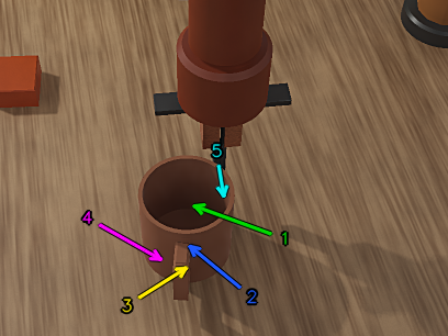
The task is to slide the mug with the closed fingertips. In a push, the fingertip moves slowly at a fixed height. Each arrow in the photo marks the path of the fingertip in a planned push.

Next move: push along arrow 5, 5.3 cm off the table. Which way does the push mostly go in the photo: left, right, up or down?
down

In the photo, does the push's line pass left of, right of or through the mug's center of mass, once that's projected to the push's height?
Right of it

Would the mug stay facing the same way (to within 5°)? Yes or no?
No
